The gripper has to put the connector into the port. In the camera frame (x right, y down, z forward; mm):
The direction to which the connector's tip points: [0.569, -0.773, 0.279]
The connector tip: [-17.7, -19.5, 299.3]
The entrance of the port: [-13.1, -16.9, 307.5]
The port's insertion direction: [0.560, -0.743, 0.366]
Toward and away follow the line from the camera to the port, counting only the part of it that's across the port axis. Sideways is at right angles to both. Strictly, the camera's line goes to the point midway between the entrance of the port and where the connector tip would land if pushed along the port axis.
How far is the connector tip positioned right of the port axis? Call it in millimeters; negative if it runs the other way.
-5.9

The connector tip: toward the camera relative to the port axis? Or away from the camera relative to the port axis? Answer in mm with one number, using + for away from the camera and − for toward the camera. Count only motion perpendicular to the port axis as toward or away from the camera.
-6.9

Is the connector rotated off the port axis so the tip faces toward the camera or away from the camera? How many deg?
Toward, 5°
